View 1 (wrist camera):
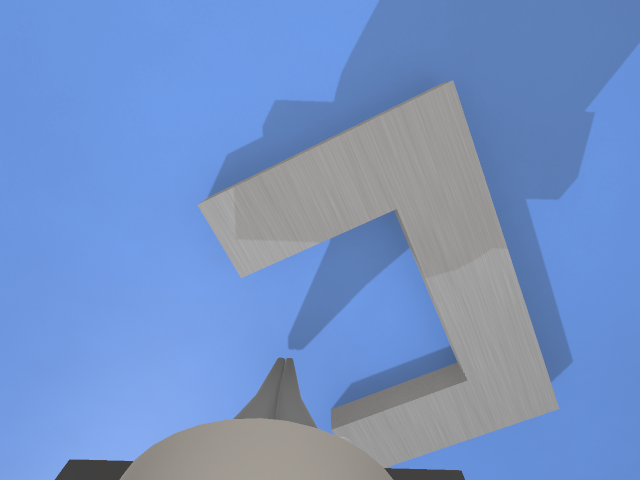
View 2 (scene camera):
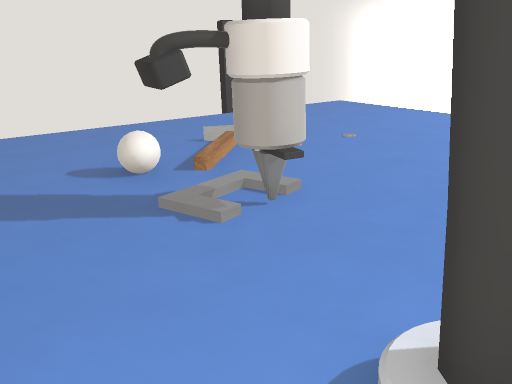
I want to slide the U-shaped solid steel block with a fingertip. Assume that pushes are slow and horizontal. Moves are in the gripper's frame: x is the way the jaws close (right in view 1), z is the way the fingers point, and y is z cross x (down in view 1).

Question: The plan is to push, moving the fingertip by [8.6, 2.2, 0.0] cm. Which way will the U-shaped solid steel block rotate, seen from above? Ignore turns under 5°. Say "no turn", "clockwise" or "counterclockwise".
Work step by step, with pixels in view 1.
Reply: The push goes from [285, 363] to [500, 417].
In view 1, it goes mostly right.
The center of mass is at [416, 300].
The push's line passes below the center of mass.
Pushing right, below the center of mass, turns it counterclockwise.
Answer: counterclockwise

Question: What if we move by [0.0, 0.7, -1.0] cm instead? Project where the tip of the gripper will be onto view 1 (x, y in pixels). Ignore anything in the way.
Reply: [282, 397]

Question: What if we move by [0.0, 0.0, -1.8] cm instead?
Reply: [280, 400]
